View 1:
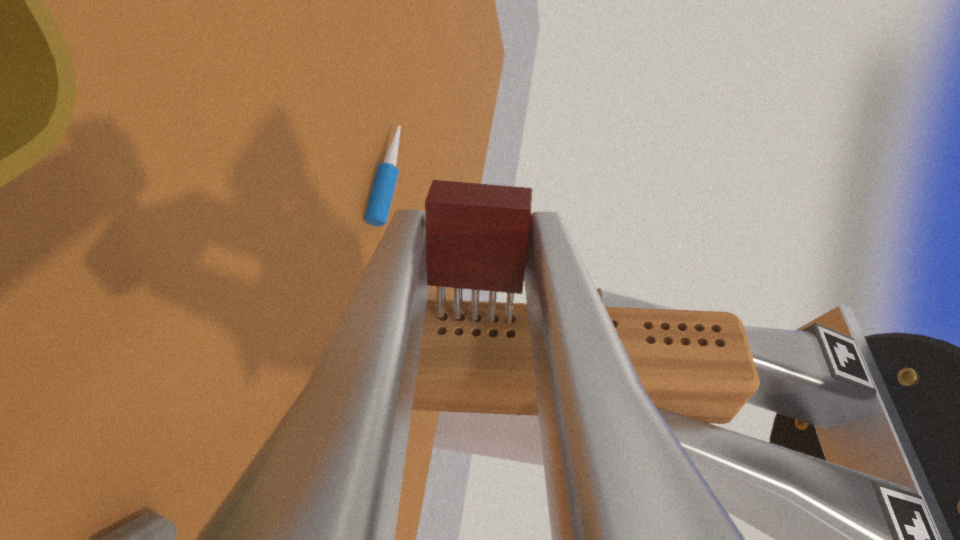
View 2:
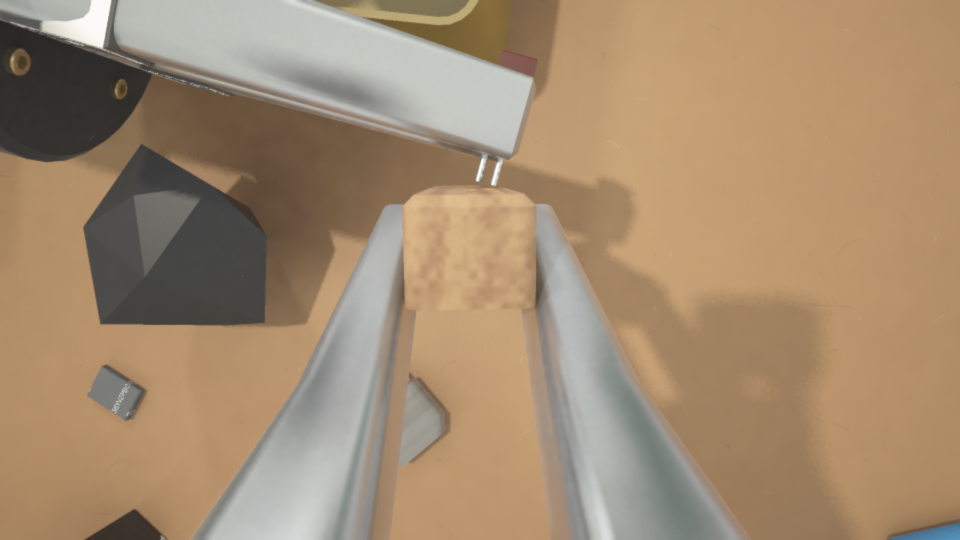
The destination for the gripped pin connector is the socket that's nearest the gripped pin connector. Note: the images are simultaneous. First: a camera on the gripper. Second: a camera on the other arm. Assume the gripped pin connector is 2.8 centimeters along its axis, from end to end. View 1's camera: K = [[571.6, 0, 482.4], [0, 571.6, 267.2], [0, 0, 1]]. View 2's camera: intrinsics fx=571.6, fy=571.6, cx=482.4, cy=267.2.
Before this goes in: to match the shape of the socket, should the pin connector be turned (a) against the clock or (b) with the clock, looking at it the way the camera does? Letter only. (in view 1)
a
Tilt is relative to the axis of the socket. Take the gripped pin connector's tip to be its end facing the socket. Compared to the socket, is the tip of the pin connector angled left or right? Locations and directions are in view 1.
Left.
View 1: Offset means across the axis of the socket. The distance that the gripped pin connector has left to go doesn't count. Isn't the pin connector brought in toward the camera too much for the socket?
No
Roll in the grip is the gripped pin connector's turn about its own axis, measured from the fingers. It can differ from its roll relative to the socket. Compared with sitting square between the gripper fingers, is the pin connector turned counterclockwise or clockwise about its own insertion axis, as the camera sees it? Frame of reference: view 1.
Clockwise
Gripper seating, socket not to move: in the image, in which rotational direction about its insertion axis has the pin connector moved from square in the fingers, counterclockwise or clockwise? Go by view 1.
Clockwise
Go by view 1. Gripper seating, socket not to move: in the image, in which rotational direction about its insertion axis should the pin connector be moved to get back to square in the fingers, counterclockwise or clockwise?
Counterclockwise
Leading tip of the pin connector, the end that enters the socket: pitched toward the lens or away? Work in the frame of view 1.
Toward the lens
